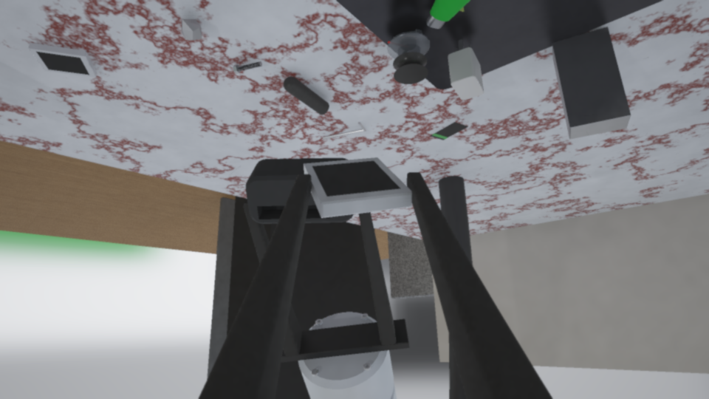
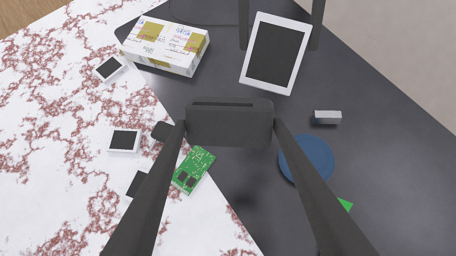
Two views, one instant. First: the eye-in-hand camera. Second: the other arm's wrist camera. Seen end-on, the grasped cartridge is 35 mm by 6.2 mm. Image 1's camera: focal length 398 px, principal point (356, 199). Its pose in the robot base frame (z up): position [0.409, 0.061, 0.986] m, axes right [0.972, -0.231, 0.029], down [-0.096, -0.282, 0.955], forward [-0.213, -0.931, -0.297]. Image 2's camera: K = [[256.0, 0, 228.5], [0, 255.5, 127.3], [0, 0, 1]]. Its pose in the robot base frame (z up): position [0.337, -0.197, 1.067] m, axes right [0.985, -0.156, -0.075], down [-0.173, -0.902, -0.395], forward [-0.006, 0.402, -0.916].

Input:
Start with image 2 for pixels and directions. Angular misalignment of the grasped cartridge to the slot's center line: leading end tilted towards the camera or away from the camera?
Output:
towards
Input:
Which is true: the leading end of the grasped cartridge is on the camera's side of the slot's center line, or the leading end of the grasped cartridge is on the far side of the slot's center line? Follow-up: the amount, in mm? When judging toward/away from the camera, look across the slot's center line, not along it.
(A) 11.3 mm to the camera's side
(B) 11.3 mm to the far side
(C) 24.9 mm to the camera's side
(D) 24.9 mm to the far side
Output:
D
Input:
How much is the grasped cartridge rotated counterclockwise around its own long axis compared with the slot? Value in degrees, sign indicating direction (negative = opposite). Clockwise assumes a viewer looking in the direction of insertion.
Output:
-1
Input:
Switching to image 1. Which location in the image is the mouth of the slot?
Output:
(293, 212)
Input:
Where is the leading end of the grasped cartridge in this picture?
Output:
(341, 166)
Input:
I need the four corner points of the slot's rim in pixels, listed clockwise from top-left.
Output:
(256, 206), (329, 204), (330, 218), (258, 219)
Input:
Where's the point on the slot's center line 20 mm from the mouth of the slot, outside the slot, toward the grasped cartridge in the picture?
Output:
(288, 233)
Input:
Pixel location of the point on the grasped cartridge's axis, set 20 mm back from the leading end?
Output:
(351, 181)
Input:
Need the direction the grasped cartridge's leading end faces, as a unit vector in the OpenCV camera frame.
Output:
[-0.25, -0.39, 0.89]
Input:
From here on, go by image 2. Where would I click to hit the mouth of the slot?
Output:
(222, 104)
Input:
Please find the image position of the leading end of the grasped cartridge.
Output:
(263, 88)
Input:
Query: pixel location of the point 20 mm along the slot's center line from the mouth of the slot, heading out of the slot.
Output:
(222, 70)
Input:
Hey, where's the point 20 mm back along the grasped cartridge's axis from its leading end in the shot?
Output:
(272, 59)
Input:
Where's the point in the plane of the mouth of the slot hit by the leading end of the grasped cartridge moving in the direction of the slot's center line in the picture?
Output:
(263, 95)
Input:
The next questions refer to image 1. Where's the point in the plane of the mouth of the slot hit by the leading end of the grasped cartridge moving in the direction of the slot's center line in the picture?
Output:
(341, 163)
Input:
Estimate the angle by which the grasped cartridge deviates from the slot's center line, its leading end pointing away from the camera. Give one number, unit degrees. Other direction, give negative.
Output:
6
